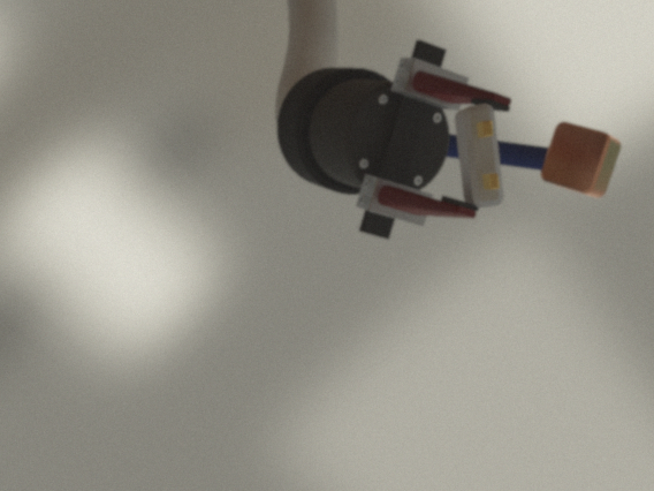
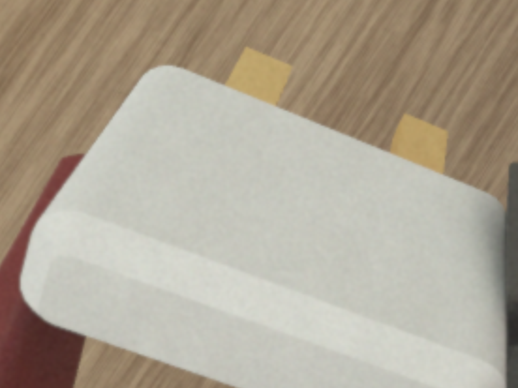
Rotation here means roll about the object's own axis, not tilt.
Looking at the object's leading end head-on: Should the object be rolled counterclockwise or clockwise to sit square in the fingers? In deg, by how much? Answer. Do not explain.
Clockwise, 24°
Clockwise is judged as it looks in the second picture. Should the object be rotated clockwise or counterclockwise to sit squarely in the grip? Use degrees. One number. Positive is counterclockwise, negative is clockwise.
24
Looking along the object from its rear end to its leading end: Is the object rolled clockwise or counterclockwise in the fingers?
Clockwise
